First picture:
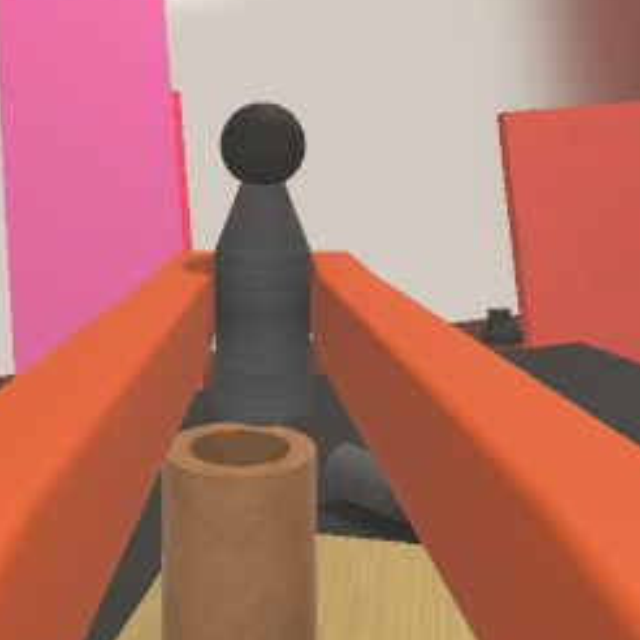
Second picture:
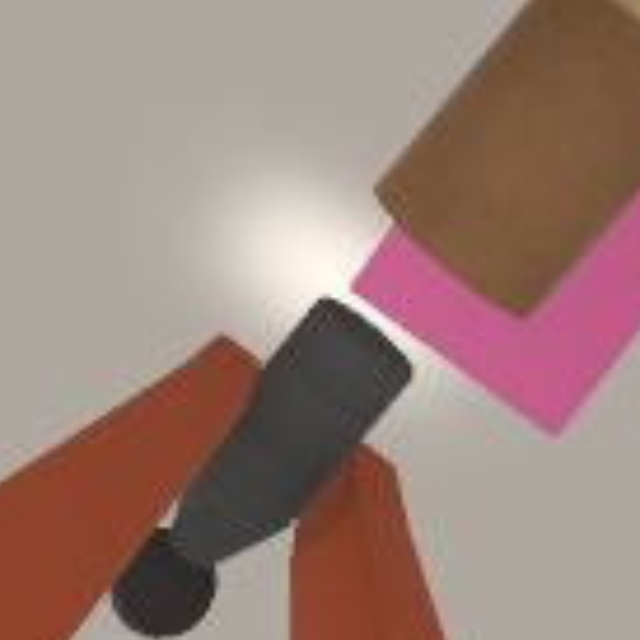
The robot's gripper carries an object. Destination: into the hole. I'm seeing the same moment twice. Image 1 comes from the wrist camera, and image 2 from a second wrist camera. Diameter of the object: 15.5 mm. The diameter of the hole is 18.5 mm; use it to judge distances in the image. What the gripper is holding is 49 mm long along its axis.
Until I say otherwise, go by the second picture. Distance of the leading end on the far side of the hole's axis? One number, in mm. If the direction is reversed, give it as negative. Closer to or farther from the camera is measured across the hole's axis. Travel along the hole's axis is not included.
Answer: -17.1

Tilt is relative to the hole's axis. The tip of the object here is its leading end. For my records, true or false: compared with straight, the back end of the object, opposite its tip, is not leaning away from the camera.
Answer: True
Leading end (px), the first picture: (262, 408)
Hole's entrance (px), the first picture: (239, 446)
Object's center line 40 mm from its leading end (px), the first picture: (262, 160)
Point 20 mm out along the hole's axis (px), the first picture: (240, 334)
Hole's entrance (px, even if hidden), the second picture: (452, 251)
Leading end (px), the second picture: (368, 334)
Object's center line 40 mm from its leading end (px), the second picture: (174, 569)
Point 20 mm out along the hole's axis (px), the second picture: (359, 359)
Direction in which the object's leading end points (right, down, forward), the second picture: [0.62, -0.77, -0.14]
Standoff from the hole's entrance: 11.9 mm
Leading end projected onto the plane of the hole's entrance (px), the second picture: (429, 263)
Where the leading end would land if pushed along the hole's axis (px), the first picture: (262, 484)
